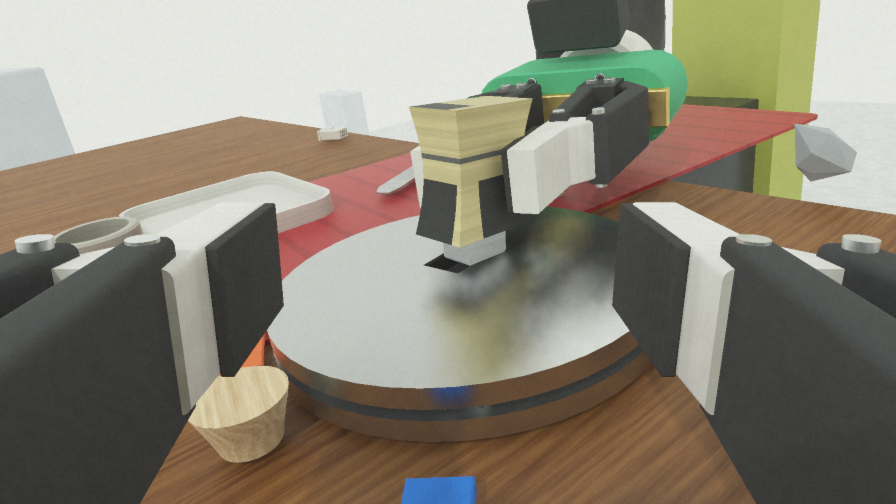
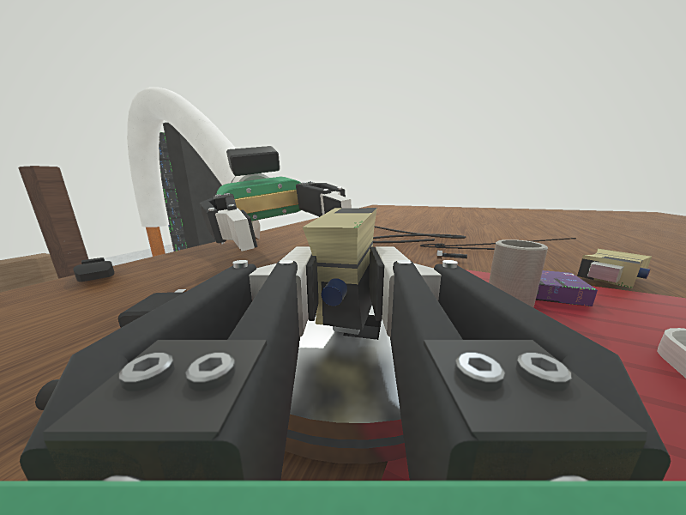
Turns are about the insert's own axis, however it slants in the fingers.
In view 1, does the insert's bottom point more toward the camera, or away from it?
Away

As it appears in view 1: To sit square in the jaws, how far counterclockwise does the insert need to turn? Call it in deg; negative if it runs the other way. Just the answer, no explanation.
17

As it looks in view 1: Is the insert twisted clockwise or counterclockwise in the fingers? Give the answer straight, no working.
Clockwise
